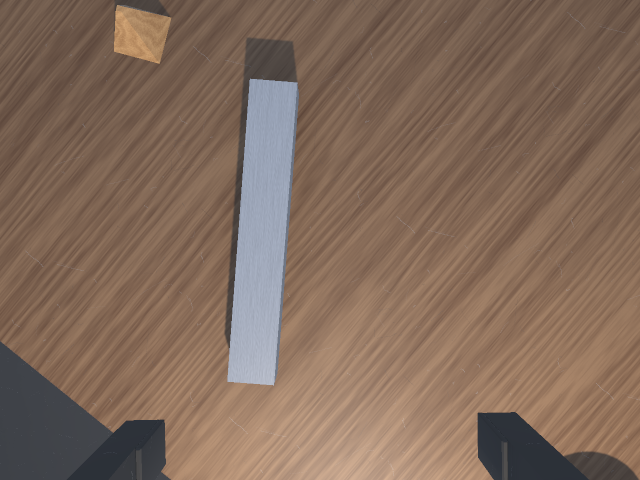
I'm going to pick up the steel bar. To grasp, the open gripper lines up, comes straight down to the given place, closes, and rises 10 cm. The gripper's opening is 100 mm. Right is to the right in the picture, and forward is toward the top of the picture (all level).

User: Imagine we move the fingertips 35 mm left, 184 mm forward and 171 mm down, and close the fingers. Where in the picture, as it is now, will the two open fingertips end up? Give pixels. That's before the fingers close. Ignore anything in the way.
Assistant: (201, 69) and (340, 67)

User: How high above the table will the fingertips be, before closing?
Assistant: 10 mm

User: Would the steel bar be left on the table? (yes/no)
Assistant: yes

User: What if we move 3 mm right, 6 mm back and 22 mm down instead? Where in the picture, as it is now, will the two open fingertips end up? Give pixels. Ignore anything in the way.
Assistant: (195, 427) and (463, 421)

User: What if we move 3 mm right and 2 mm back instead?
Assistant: (176, 446) and (487, 440)

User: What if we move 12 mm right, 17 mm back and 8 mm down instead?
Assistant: (210, 477) and (502, 471)

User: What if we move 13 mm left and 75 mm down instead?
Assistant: (194, 365) and (393, 361)

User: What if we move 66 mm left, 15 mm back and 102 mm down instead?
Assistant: (115, 375) and (292, 372)

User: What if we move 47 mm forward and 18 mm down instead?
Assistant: (182, 287) and (459, 282)
